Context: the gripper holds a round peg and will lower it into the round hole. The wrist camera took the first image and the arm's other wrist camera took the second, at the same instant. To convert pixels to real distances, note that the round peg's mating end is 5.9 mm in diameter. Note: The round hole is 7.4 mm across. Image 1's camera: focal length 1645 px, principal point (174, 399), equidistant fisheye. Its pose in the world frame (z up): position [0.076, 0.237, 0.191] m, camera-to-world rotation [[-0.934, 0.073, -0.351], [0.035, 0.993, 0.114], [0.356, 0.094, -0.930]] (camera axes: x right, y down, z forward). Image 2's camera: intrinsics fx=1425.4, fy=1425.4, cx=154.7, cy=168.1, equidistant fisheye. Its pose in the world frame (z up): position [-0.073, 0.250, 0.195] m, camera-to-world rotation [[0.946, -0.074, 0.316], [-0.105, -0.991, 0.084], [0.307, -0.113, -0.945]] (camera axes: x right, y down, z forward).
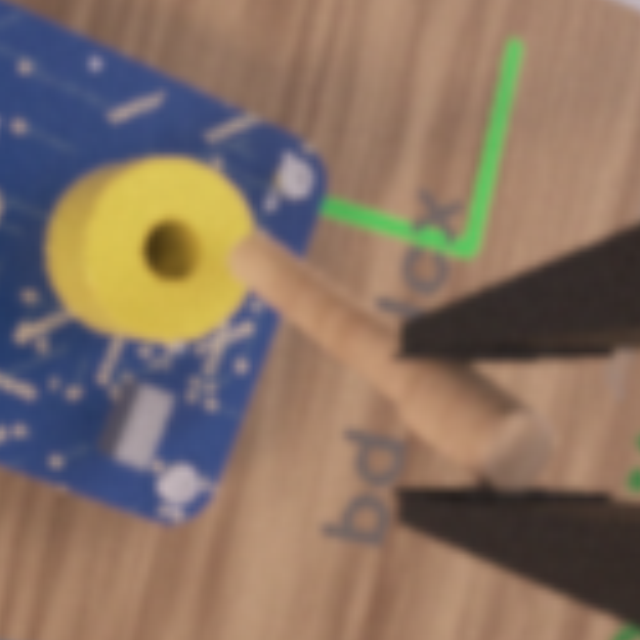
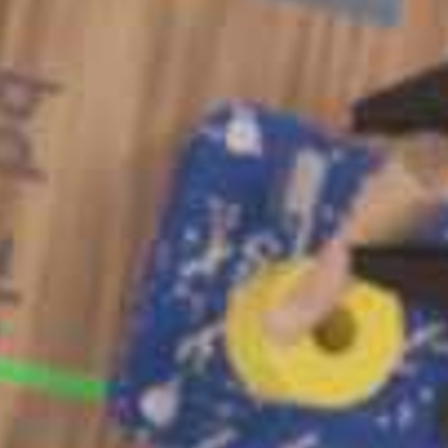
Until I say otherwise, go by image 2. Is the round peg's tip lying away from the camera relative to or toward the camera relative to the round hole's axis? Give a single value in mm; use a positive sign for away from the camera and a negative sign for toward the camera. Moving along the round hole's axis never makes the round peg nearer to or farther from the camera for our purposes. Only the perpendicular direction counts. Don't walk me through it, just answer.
-8.8
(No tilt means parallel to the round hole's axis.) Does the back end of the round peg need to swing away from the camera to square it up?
Yes
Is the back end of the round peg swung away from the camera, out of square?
No
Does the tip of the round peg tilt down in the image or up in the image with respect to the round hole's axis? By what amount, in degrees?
down, 18 degrees
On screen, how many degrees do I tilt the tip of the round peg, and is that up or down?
18°, up
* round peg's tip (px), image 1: (252, 257)
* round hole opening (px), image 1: (172, 250)
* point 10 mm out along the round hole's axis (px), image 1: (205, 251)
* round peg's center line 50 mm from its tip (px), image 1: (498, 439)
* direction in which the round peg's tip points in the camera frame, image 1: [-0.40, -0.39, 0.83]
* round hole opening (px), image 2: (334, 330)
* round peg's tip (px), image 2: (283, 328)
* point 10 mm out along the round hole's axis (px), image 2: (367, 329)
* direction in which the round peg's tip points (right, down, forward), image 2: [-0.21, 0.41, 0.89]
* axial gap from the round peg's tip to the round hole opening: 2.5 mm
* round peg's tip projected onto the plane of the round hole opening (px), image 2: (275, 328)
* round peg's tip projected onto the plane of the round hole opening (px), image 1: (243, 257)
